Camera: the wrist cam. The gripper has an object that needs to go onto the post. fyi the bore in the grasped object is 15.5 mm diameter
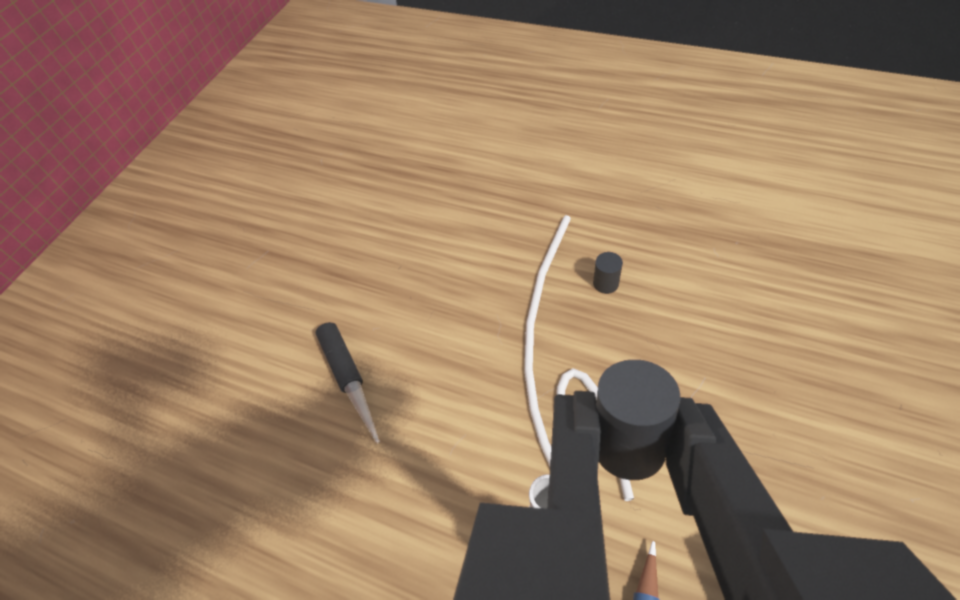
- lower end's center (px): (629, 448)
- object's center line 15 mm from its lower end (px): (633, 418)
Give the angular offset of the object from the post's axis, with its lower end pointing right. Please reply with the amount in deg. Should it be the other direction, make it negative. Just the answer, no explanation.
3.0
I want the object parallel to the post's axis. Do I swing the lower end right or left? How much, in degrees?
3.0° left
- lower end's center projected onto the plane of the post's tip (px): (614, 492)
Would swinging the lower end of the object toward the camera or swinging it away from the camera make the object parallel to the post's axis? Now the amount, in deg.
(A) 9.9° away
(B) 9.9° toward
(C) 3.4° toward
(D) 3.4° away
A
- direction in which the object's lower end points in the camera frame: [0.10, 0.70, 0.71]
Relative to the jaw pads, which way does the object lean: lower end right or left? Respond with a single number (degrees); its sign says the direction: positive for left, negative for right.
-1.5
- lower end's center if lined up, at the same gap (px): (549, 450)
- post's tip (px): (548, 493)
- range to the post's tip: 21.6 cm
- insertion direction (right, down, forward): [0.10, 0.56, 0.82]
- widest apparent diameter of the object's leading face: 74 px
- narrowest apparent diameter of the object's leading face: 61 px
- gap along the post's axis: 43.5 mm
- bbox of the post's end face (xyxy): [529, 474, 568, 514]
